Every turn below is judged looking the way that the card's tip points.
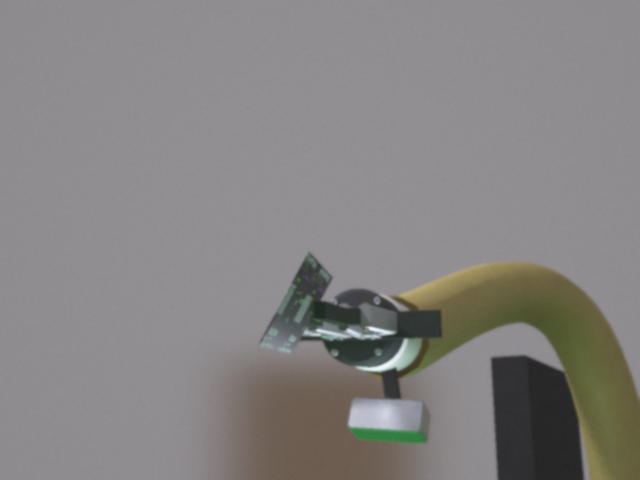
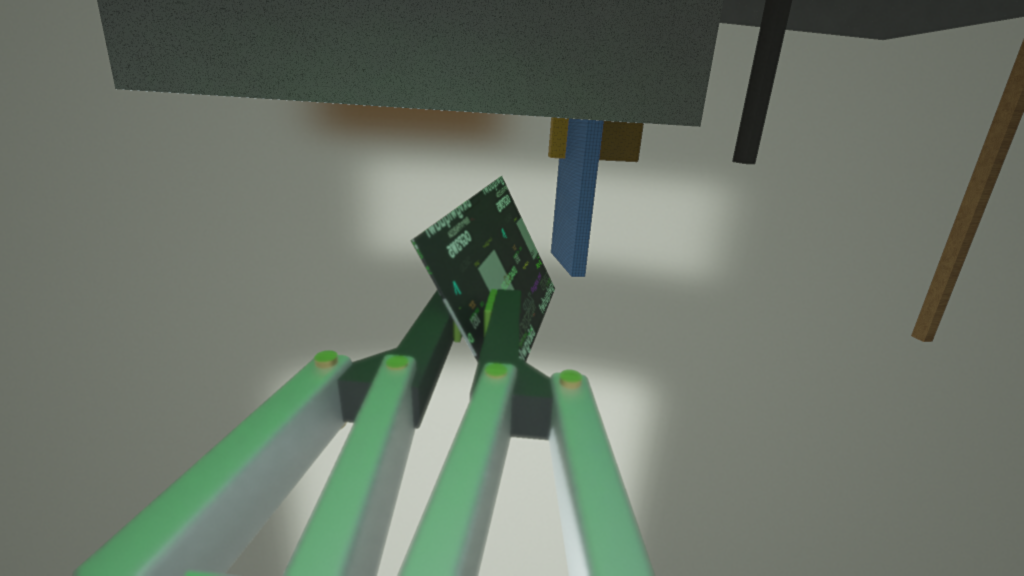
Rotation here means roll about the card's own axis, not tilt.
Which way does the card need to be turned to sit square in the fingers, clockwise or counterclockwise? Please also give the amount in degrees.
clockwise, 28°

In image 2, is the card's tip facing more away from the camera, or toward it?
away

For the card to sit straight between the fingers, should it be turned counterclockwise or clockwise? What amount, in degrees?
clockwise, 28°
